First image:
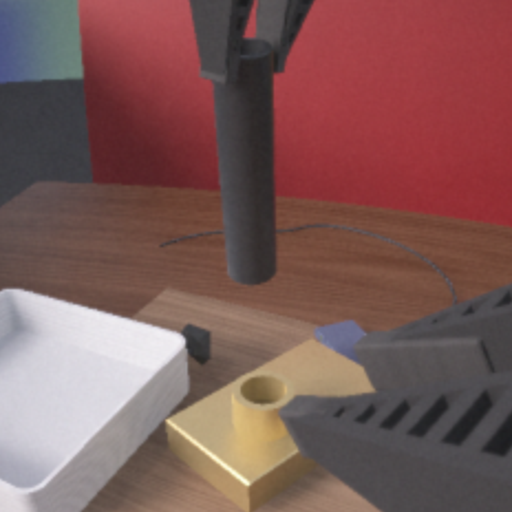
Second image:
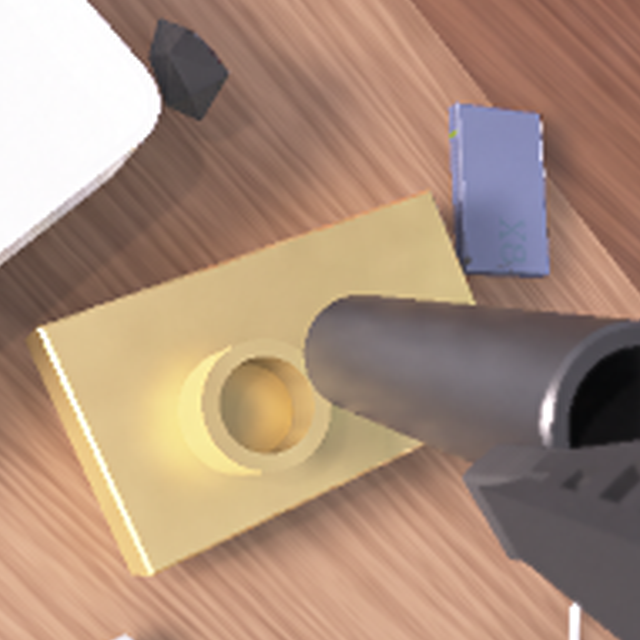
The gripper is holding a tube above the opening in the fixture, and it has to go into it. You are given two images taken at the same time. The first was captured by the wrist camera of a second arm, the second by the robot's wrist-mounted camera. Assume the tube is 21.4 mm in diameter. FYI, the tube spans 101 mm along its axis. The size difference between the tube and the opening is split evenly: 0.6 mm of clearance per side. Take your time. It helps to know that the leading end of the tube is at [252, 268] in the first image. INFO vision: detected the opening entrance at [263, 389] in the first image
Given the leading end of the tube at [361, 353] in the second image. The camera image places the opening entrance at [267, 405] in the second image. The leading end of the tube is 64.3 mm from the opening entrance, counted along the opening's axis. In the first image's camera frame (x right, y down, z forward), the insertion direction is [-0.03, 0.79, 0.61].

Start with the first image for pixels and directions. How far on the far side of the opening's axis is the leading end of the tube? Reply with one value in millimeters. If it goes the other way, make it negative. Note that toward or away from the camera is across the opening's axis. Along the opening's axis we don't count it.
2.3
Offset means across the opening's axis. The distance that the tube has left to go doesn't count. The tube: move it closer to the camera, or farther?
Closer
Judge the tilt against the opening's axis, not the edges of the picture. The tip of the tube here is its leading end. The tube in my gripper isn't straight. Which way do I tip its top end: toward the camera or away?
Away from the camera.
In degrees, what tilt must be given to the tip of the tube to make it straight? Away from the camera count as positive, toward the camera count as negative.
-13°
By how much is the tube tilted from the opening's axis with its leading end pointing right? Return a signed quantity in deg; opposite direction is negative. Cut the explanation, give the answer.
2
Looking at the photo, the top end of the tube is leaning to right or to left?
left
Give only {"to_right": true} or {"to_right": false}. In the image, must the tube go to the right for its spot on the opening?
{"to_right": true}
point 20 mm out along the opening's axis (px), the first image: [263, 355]
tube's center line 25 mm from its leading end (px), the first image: [249, 222]
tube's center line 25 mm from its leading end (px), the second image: [405, 364]
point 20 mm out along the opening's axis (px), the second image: [297, 397]
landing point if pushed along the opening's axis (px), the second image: [251, 388]
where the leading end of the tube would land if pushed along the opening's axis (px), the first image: [253, 386]
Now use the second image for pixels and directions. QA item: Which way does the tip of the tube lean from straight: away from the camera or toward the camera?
The tip leans 9° away from the camera.
